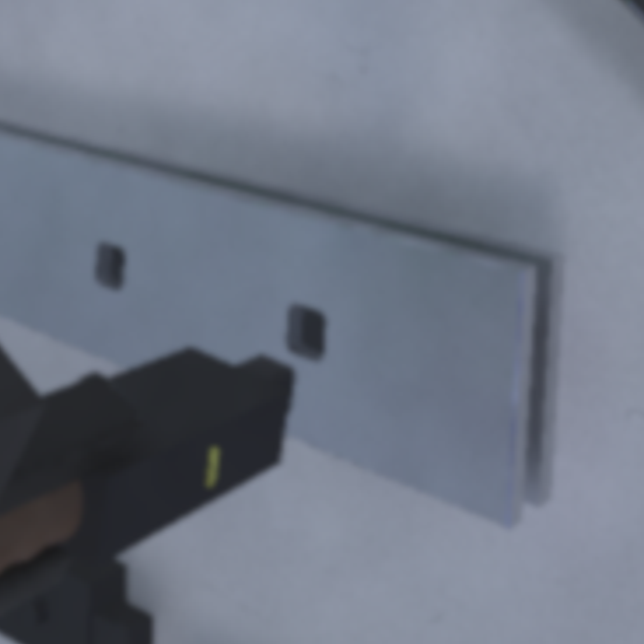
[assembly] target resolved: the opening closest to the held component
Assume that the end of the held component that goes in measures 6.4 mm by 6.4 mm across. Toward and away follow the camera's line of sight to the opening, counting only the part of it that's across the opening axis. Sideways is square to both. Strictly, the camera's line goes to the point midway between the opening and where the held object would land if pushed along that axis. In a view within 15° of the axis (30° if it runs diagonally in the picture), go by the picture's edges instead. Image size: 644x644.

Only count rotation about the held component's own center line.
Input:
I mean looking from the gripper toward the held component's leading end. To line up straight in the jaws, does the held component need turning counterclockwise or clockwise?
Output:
Clockwise
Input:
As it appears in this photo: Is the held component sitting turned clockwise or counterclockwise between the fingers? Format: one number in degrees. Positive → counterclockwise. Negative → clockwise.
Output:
23
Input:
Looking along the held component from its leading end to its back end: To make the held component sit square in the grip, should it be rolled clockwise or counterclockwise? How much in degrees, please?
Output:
Counterclockwise, 23 degrees
